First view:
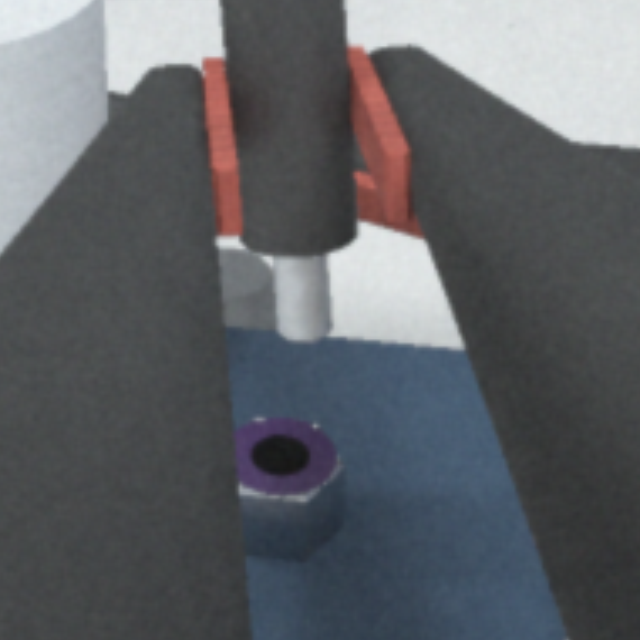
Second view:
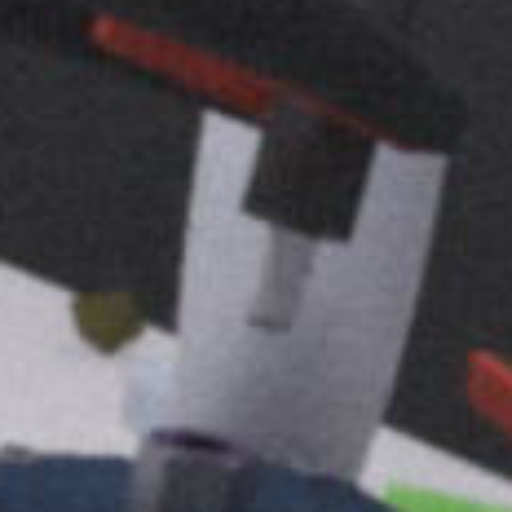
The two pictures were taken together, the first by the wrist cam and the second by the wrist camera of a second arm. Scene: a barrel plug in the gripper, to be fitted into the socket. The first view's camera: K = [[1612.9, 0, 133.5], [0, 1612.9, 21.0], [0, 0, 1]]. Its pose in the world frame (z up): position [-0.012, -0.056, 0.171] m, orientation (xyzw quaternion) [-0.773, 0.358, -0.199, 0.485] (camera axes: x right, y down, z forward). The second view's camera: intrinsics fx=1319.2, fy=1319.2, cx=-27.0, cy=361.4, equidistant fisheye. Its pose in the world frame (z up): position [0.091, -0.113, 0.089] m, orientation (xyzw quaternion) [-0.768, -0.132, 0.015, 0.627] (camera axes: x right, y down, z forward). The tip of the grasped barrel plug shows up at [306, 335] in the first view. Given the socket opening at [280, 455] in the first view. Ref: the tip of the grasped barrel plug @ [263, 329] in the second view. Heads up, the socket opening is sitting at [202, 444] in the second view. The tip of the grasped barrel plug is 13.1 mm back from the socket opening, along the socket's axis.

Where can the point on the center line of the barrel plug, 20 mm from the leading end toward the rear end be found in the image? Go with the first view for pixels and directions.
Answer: [292, 148]

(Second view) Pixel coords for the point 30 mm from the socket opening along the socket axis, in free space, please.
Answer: [253, 158]

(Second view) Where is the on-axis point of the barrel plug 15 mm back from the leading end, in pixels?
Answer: [305, 189]

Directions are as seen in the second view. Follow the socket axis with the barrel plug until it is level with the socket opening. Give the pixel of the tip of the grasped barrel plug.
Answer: [239, 451]

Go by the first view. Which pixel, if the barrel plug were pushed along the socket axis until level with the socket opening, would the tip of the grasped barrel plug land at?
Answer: [304, 436]

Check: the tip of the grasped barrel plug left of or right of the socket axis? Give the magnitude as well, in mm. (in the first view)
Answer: 3 mm right

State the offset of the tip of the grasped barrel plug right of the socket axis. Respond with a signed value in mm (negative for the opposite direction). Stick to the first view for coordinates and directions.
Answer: 3

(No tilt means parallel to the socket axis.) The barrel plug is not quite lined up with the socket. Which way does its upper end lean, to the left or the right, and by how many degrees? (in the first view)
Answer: To the left, 4°

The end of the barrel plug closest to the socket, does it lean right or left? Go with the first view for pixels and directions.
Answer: It leans right.

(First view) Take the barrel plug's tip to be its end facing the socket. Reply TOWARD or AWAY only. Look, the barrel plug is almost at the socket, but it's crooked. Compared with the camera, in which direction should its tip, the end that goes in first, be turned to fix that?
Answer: AWAY

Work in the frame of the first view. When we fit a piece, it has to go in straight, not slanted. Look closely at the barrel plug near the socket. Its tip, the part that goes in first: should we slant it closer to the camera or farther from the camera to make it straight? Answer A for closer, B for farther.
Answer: B

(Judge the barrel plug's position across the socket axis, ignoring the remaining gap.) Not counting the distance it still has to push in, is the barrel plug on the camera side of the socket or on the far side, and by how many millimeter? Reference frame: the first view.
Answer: On the far side, 3 mm.
